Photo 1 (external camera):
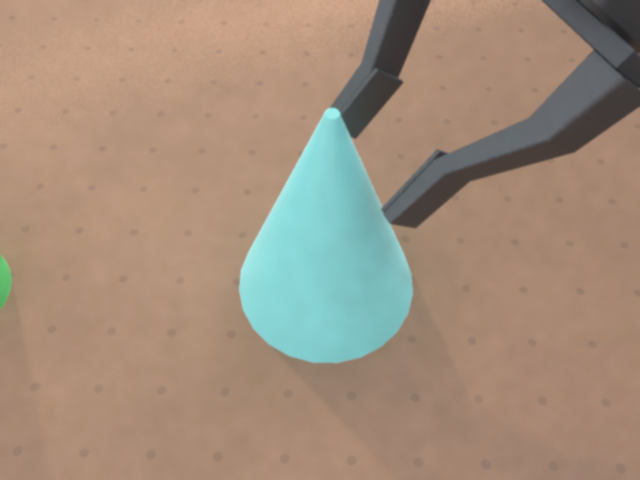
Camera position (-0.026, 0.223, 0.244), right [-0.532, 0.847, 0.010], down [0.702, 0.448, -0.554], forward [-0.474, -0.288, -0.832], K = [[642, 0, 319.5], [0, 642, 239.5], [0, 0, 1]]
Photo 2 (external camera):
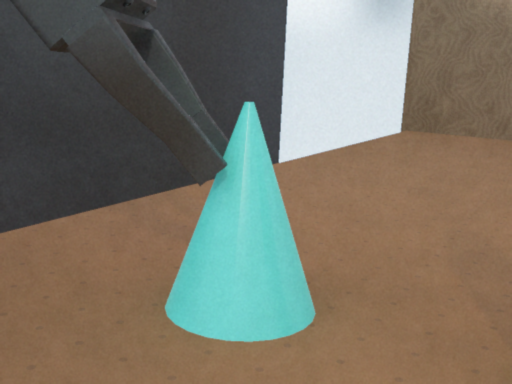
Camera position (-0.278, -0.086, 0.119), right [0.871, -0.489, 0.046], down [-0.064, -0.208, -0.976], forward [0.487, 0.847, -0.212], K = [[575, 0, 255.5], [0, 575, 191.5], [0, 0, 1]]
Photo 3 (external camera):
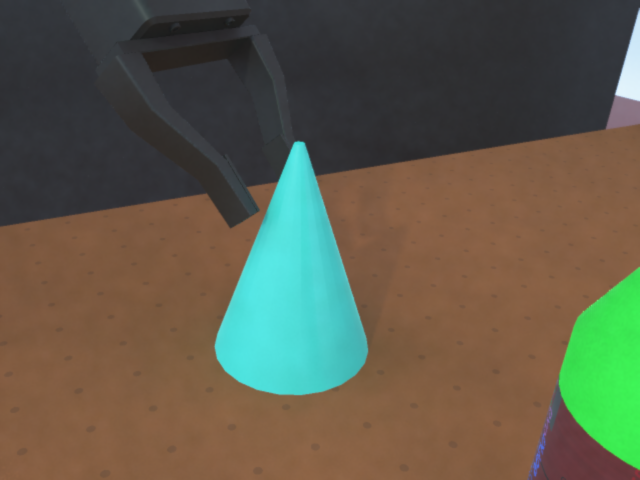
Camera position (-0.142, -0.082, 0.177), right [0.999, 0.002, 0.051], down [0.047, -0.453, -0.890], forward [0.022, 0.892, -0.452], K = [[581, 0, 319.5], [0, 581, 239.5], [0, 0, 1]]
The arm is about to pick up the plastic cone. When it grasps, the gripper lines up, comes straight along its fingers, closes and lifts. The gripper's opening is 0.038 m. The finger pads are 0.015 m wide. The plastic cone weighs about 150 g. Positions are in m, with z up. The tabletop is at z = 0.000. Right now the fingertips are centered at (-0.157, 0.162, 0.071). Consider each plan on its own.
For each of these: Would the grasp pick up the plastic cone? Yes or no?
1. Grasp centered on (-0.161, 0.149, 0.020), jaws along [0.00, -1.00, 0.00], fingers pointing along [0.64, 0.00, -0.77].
No
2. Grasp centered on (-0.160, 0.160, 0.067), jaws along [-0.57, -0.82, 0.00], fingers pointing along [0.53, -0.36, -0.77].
No
